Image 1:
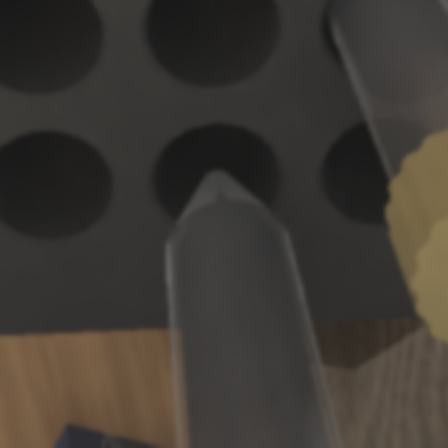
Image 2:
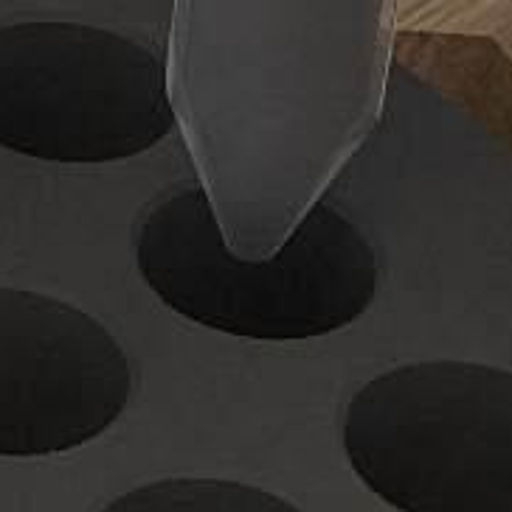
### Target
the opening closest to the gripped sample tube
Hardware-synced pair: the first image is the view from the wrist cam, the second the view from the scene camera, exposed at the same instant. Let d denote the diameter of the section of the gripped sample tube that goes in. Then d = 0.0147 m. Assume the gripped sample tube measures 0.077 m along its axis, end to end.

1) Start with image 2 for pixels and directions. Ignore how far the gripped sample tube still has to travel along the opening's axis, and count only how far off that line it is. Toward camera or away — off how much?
0.7 mm toward the camera.
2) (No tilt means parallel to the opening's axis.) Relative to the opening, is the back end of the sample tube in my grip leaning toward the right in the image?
No
